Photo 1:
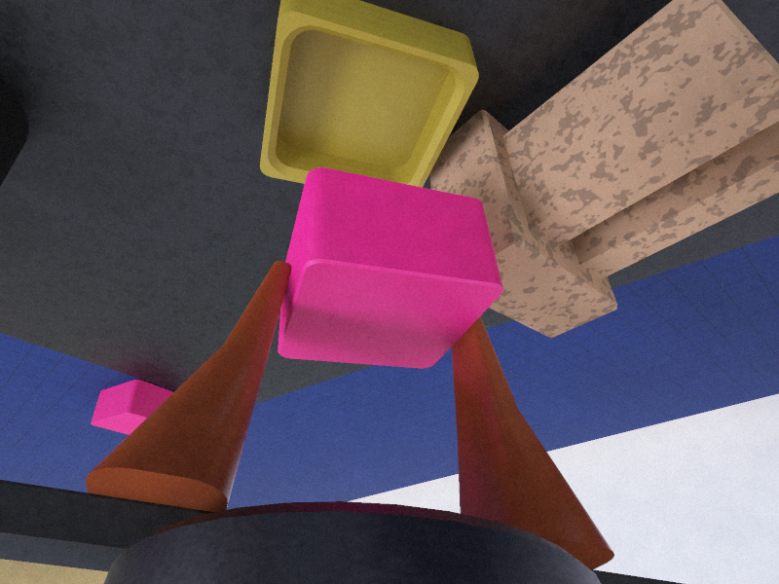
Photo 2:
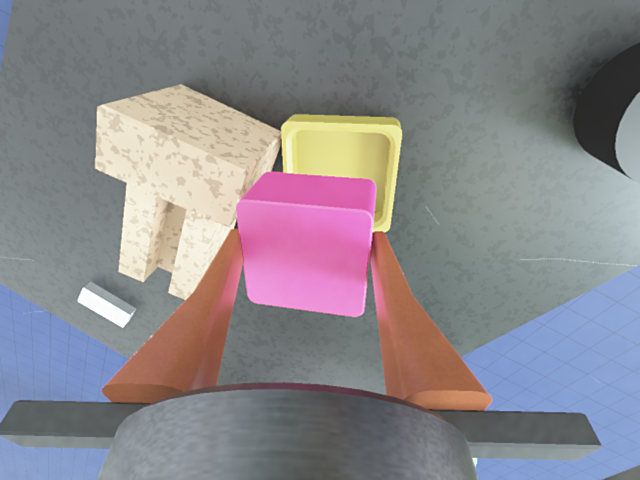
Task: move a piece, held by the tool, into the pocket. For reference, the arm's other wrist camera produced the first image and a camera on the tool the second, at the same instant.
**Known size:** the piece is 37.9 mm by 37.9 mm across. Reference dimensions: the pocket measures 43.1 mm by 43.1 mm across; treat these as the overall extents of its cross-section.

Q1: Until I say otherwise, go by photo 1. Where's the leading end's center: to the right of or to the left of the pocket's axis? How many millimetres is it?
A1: 3 mm right

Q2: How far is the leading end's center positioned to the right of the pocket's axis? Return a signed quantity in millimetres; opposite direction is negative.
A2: 3

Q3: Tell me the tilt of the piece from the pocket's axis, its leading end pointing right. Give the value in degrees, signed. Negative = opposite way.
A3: -1

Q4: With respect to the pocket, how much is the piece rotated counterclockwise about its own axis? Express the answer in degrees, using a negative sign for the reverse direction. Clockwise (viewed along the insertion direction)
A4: 0

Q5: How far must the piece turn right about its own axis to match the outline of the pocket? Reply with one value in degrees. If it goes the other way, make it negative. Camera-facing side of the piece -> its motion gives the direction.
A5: 0

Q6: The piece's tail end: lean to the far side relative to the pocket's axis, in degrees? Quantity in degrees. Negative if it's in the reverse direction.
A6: 0

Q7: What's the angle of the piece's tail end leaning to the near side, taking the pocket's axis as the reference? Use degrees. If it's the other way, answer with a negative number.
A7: 0
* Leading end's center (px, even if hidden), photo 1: (376, 241)
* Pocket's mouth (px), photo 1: (360, 126)
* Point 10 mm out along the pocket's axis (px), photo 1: (360, 150)
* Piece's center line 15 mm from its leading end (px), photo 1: (379, 295)
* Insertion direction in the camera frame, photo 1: [-0.05, -0.84, 0.55]
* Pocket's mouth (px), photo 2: (338, 180)
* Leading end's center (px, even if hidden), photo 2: (317, 225)
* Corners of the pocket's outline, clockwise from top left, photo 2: (289, 130), (392, 134), (382, 225), (293, 219)
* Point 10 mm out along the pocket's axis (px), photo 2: (335, 189)
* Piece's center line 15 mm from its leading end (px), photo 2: (308, 249)
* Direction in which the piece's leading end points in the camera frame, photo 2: [0.18, -0.51, 0.84]
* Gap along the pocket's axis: 41 mm
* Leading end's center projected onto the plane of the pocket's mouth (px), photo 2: (331, 181)
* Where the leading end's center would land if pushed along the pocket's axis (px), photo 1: (371, 127)

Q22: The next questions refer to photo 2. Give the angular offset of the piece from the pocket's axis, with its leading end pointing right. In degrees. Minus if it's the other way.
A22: 1
